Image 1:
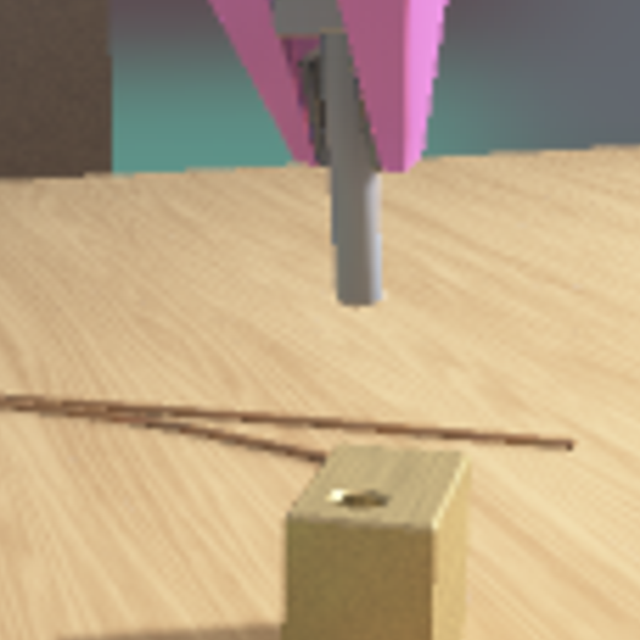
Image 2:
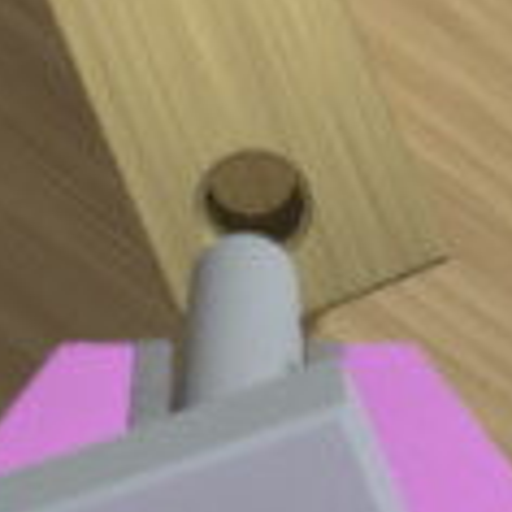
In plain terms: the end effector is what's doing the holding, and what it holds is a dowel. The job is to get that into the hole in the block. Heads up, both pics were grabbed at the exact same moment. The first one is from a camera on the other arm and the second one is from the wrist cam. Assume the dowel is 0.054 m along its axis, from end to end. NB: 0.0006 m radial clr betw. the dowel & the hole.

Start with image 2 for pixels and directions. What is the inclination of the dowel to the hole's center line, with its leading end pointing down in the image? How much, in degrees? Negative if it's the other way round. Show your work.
Leading end at [243, 282]
30 mm back along its center line: [238, 440]
If it were straight, that would be at [244, 387]
The difference has a component of 53.1 px down in the image
At about 16.15 px/mm, that's 53.1 / 16.15 = 3.3 mm
Its rear end leans asin(3.3 / 30) = 6° that way, so its leading end points up in the image
Answer: -6

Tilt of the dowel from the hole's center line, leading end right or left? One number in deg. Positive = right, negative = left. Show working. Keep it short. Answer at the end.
Leading end at [243, 282]
30 mm back along its center line: [238, 440]
If it were straight, that would be at [244, 387]
The difference has a component of 6.3 px left
At about 17.08 px/mm, that's 6.3 / 17.08 = 0.4 mm
Its rear end leans asin(0.4 / 30) = 1° that way, so its leading end points right
Answer: +1

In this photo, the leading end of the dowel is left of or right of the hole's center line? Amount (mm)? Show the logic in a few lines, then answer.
Leading end at [243, 282], hole at [253, 207]
Gap along the axis ≈ 35.4 mm
Pushed straight in, it lands at [242, 202]
Its miss has a component of 10.8 px left
Scale that way ≈ 10.93 px/mm
Offset = 10.8 / 10.93 = 1.0 mm
Answer: left, 1.0 mm

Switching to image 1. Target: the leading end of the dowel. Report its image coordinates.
[359, 301]

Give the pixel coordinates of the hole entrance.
[358, 498]

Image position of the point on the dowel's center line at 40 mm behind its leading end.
[347, 68]

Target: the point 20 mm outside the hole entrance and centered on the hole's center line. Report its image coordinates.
[361, 389]

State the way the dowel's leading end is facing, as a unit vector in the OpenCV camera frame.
[0.11, 0.93, 0.36]

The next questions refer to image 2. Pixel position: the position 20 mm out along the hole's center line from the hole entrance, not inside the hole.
[255, 249]

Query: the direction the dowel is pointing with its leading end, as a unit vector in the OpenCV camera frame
[0.01, -0.07, 1.00]

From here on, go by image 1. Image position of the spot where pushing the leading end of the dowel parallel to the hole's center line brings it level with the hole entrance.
[355, 496]

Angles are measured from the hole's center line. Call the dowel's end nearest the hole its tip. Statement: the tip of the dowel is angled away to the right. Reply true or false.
true

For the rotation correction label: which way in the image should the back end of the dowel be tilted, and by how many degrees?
Right, 4°
